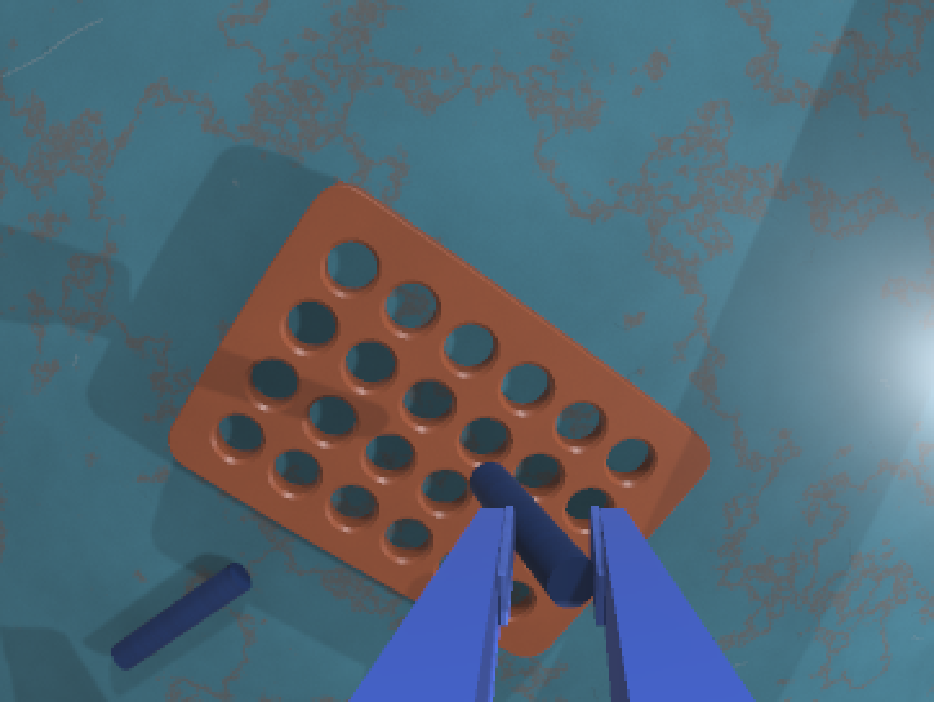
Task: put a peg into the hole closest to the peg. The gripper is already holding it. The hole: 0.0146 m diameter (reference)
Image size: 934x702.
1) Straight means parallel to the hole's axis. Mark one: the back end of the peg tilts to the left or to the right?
right
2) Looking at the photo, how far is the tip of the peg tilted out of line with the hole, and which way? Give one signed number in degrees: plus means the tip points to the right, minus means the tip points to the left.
-12°
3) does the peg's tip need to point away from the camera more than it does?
no
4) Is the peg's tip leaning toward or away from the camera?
It's leaning away from the camera.
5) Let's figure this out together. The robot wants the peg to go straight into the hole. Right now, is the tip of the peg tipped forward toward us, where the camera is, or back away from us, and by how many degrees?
Back away from us, 6 degrees.
